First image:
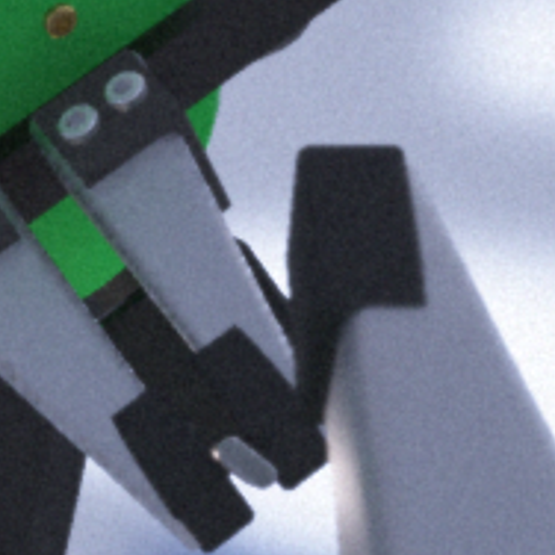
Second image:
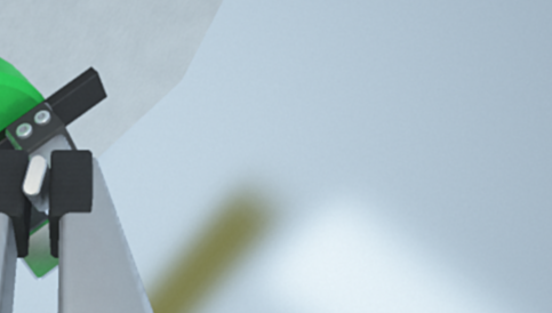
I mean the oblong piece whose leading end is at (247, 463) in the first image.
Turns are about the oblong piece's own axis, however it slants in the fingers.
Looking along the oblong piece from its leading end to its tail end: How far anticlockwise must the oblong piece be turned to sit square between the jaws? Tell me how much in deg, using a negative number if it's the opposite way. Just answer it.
-15
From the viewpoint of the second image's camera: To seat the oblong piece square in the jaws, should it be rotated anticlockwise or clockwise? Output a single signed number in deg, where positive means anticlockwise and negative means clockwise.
15
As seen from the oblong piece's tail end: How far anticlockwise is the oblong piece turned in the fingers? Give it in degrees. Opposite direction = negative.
-15
